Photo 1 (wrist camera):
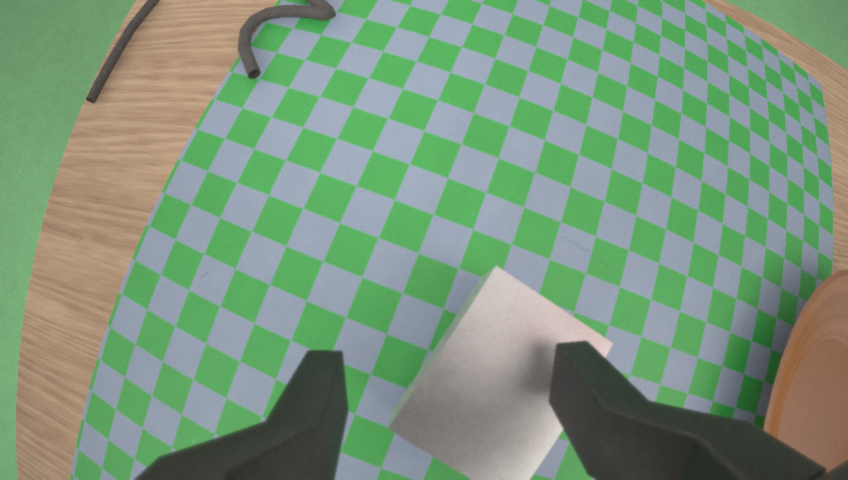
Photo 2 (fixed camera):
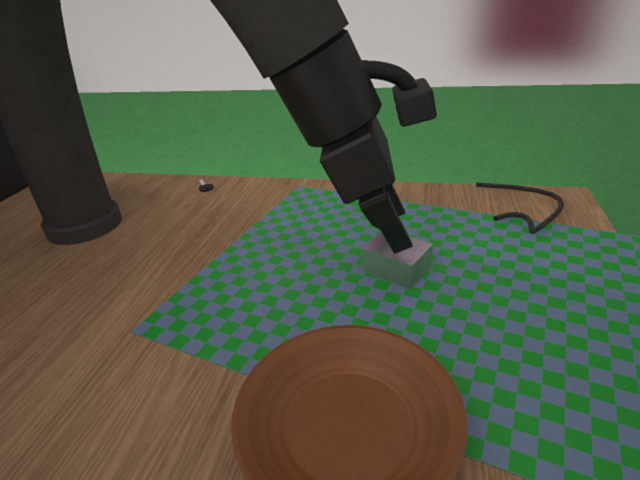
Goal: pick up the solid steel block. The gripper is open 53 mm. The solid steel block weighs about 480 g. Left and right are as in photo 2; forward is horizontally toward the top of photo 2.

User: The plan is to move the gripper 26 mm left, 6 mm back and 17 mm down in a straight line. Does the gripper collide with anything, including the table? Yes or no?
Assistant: Yes
